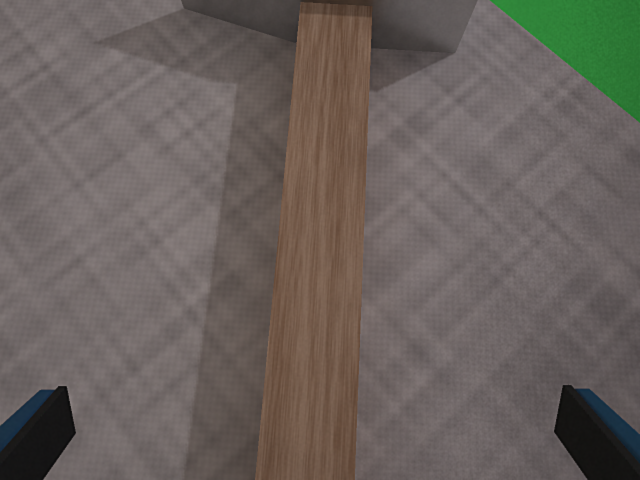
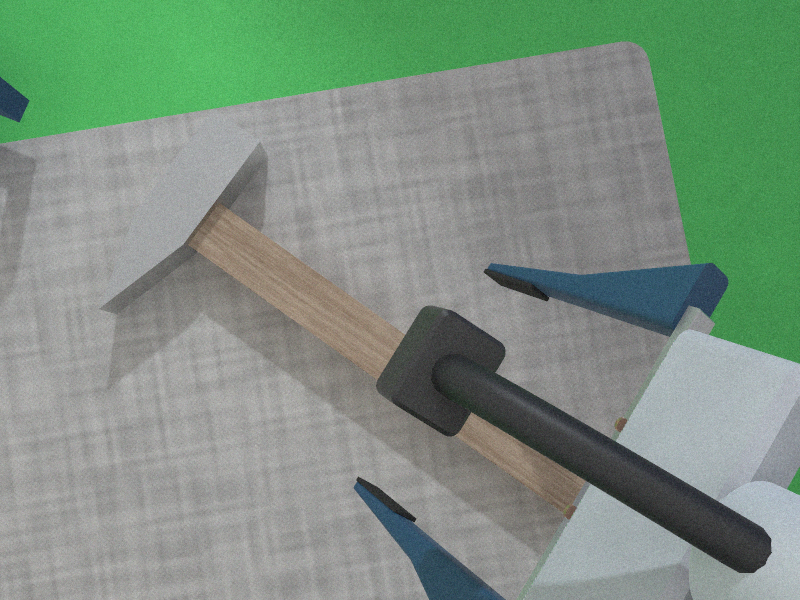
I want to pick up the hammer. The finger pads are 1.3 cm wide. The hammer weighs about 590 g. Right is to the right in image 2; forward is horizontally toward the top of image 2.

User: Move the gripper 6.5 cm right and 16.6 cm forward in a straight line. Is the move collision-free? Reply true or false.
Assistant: true
